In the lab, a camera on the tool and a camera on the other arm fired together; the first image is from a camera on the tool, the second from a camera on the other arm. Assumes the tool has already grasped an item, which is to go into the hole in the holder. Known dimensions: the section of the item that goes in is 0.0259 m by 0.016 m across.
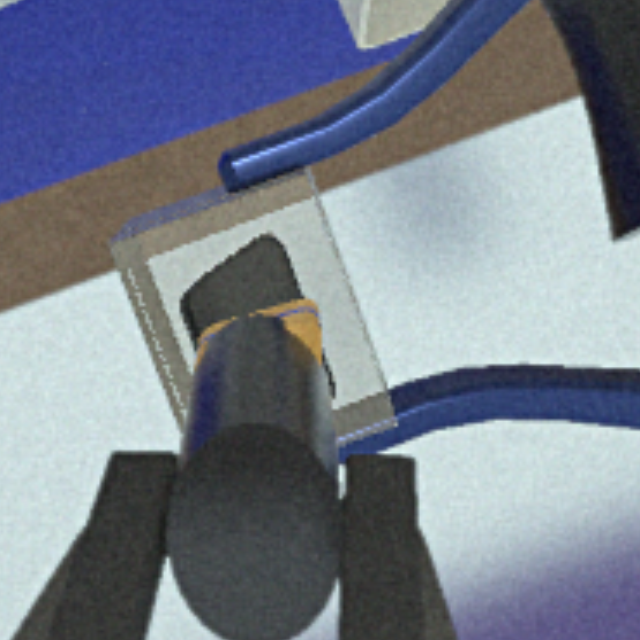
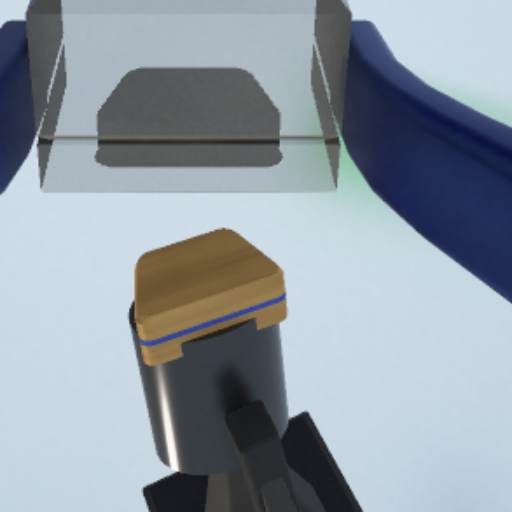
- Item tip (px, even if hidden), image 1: (260, 387)
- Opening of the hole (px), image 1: (253, 336)
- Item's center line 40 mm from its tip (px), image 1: (255, 537)
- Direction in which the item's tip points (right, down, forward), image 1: [-0.01, -0.26, 0.97]
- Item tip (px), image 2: (197, 266)
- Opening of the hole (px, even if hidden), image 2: (188, 134)
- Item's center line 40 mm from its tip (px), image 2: (222, 428)
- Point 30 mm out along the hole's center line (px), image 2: (188, 283)
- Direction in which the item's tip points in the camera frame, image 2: [-0.12, -0.87, -0.49]
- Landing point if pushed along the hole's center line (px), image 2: (198, 139)
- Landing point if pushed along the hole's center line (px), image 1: (265, 342)
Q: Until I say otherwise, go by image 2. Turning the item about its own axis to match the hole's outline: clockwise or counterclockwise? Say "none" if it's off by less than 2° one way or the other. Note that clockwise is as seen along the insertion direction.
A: Counterclockwise
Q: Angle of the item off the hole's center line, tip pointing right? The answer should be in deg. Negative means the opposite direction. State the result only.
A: -7.0
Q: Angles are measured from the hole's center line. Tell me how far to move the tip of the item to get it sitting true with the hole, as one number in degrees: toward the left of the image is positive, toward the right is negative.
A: -7.0°
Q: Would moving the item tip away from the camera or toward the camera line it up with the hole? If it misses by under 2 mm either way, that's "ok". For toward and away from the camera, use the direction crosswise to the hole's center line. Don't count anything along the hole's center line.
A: ok
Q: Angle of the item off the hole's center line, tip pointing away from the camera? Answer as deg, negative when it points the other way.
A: -1.6
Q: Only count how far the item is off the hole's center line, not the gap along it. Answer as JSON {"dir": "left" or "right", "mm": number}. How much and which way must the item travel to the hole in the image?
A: {"dir": "left", "mm": 1.5}
